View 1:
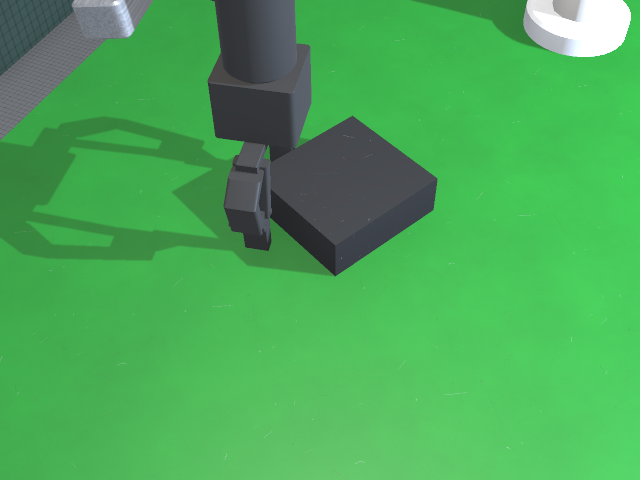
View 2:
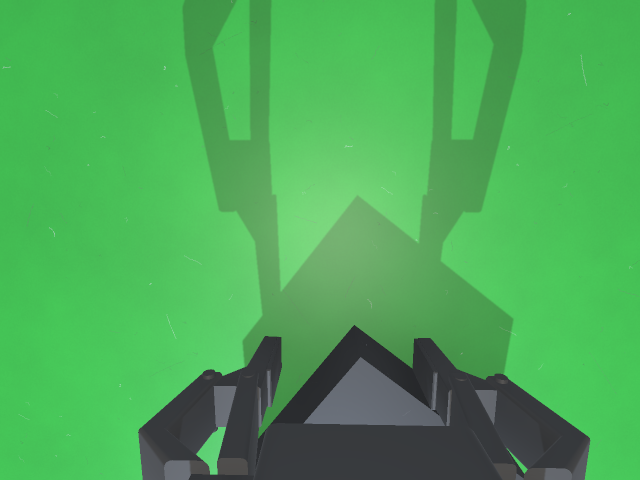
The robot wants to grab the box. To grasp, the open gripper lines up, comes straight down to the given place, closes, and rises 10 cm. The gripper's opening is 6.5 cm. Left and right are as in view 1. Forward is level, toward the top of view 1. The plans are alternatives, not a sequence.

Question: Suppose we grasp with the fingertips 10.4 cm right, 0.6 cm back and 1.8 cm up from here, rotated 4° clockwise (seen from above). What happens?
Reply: It slips out as the fingers close.

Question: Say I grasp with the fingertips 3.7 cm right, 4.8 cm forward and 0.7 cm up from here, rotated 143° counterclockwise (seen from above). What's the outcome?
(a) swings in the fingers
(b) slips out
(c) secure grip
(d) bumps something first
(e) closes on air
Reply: d
